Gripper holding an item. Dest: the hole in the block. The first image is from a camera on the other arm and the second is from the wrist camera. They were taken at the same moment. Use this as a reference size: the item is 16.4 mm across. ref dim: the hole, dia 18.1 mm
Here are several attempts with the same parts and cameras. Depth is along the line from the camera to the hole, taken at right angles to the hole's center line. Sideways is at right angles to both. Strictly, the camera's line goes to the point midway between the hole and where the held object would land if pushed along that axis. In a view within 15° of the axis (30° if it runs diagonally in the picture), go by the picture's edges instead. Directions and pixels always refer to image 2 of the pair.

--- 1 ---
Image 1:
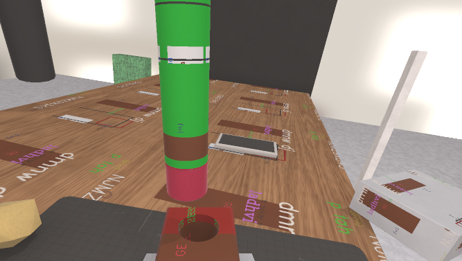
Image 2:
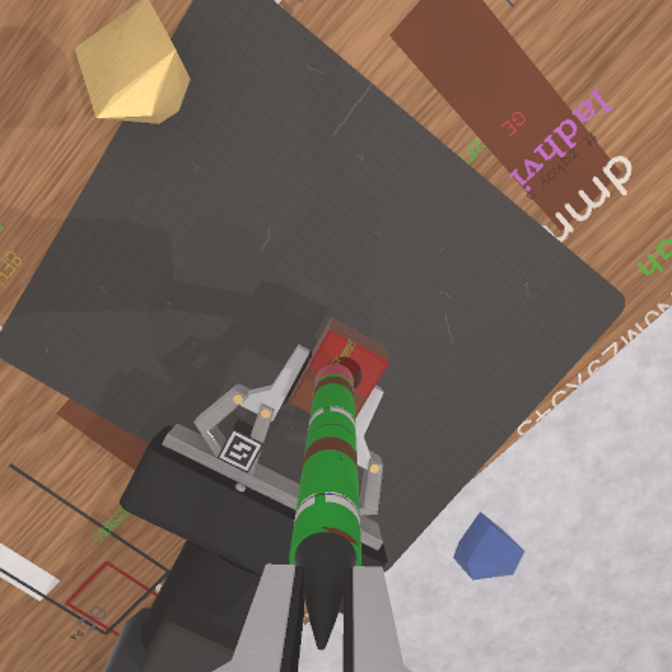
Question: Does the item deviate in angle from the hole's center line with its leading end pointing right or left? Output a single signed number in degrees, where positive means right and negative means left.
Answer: -1
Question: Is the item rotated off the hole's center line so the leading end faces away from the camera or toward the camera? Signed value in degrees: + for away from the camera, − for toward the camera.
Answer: 0
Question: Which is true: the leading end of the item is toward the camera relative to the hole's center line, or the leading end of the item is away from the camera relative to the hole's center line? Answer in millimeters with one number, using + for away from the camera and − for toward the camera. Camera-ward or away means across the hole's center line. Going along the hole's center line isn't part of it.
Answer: -3.0
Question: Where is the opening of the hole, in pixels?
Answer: [342, 375]
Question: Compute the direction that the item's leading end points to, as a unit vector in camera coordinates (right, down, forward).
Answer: [0.01, -0.28, 0.96]

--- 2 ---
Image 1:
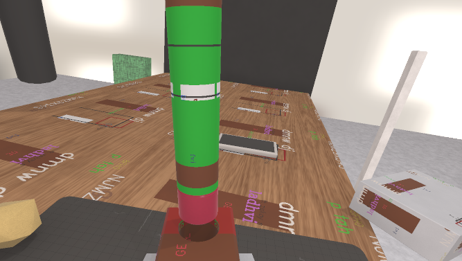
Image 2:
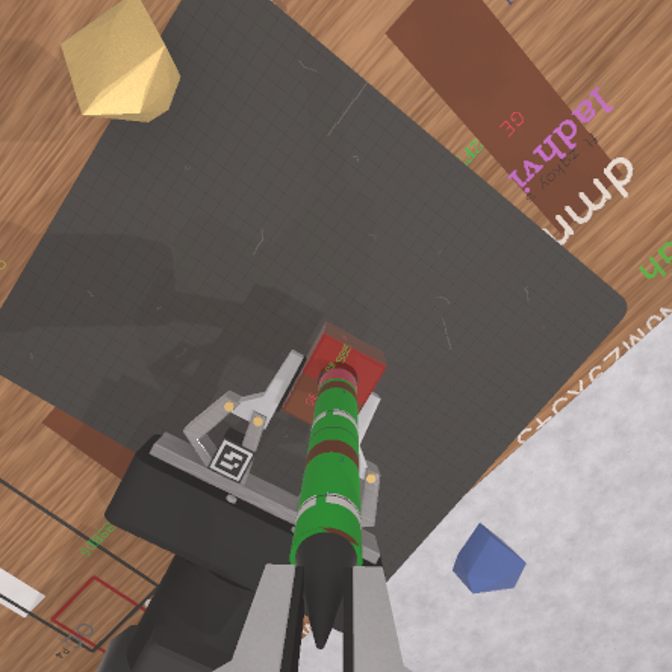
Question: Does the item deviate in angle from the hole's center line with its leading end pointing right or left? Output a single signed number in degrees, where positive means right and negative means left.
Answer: 0
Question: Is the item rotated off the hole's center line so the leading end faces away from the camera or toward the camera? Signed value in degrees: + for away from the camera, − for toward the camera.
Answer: 0
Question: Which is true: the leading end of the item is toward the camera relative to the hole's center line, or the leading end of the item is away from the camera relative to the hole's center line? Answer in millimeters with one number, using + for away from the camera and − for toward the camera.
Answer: -0.2
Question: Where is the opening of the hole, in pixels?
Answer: [338, 381]
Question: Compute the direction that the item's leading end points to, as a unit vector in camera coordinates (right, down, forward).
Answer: [0.03, -0.27, 0.96]

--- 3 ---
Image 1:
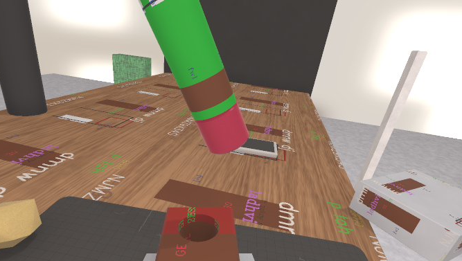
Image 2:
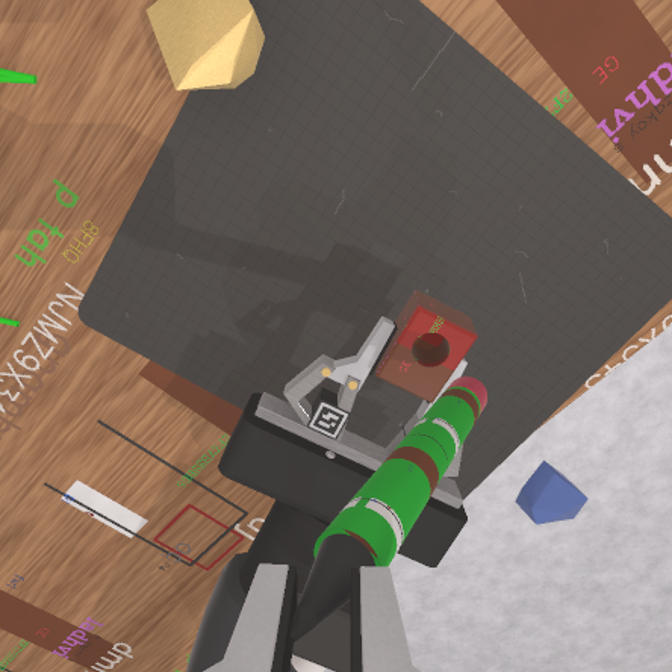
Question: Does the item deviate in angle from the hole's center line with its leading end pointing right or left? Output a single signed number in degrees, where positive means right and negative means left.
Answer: 18
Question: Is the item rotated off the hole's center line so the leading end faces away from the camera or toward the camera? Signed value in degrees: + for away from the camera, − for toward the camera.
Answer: 15
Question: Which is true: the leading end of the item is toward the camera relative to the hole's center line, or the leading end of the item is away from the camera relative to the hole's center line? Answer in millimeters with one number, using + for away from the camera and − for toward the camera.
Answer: 6.0
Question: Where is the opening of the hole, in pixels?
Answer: [430, 350]
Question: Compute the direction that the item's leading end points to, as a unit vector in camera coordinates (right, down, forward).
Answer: [0.43, -0.24, 0.87]

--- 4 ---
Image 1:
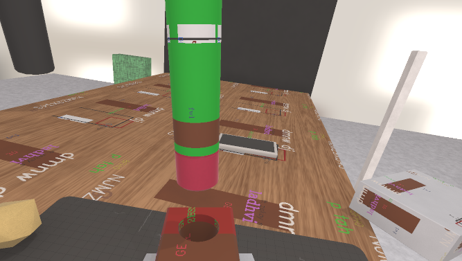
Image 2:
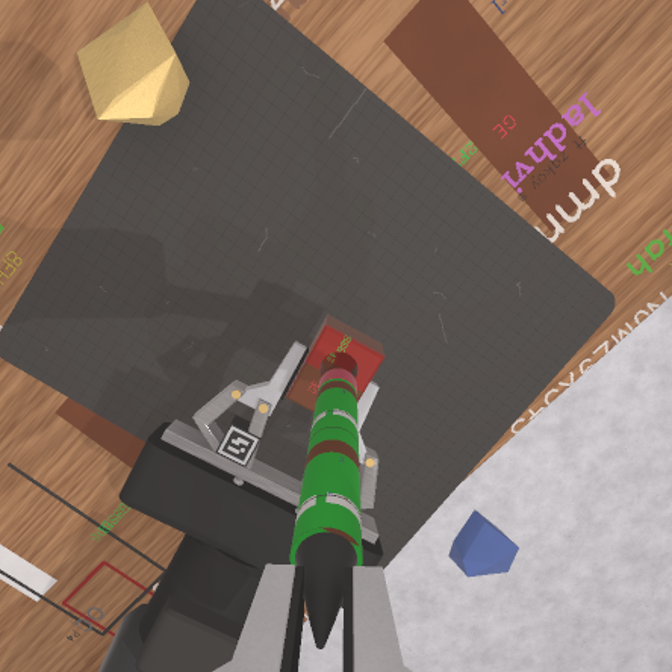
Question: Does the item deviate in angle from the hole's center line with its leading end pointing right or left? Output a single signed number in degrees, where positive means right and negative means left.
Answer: 0
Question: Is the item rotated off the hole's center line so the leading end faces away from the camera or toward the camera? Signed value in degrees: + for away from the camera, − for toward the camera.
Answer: 0
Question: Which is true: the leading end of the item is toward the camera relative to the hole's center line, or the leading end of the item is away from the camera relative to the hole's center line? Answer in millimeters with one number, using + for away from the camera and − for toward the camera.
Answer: 0.0
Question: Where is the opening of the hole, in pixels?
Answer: [339, 369]
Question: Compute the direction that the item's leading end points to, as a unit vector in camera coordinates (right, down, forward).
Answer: [0.03, -0.27, 0.96]

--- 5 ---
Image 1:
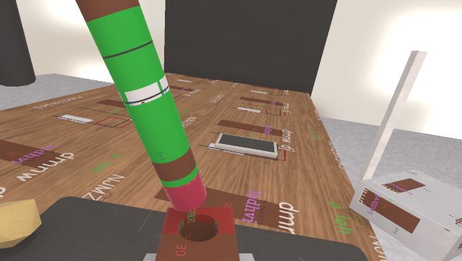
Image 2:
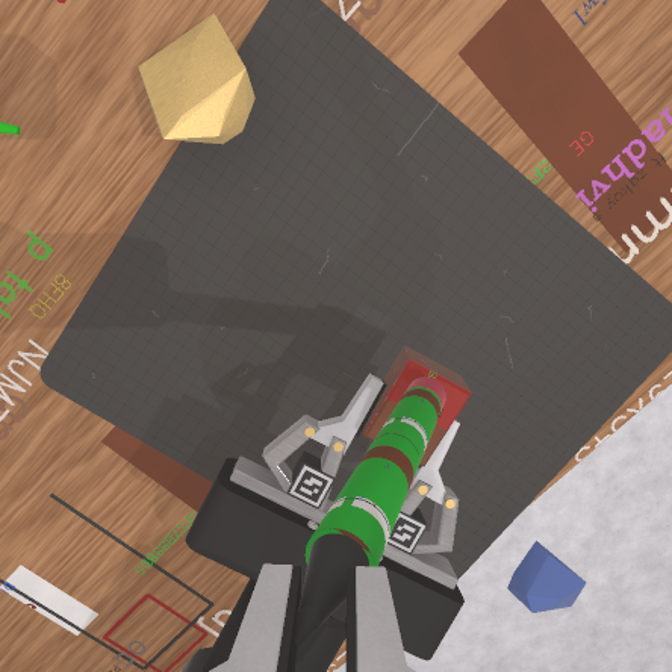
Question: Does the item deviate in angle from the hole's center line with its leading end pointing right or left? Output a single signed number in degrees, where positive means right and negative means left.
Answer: 15
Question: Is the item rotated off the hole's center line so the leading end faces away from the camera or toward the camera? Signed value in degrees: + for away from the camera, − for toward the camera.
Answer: 7
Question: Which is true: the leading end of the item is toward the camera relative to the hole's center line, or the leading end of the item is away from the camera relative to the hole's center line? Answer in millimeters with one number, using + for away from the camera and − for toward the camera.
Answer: -8.3
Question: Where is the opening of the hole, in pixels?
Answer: [422, 407]
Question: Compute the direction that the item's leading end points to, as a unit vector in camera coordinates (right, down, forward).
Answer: [0.31, -0.24, 0.92]

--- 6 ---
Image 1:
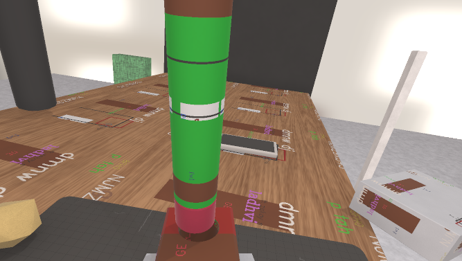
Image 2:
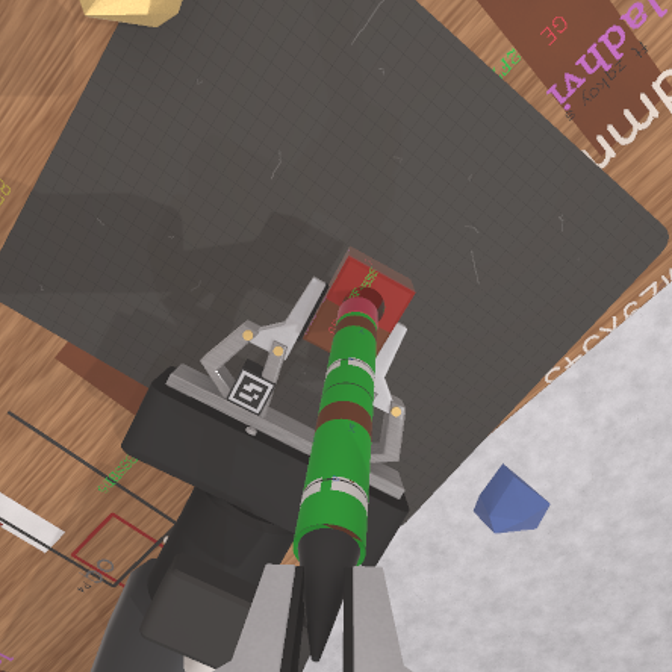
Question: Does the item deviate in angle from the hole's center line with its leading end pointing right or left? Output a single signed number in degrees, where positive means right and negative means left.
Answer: 2
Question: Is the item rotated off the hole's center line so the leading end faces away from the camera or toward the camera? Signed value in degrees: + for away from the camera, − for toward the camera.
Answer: -10
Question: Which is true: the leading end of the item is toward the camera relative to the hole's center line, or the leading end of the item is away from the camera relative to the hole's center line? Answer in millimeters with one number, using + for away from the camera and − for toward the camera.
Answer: 1.2
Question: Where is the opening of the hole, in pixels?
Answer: [363, 307]
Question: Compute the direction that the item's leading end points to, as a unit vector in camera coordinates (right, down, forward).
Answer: [0.09, -0.49, 0.86]
